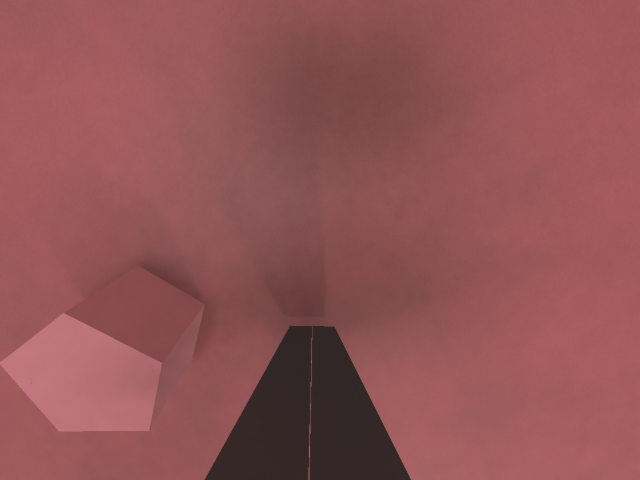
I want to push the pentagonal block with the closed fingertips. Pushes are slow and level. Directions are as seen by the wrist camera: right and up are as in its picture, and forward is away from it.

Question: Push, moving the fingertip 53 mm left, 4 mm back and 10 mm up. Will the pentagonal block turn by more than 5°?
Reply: Yes.

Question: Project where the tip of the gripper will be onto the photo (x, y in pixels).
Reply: (158, 317)

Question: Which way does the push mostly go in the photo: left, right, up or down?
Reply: left

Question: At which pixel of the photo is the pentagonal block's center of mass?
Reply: (123, 346)

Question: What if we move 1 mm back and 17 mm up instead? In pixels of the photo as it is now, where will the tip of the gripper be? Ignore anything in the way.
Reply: (311, 294)

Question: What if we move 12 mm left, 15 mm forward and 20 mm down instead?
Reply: (284, 373)

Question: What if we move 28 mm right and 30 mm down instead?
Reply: (388, 423)
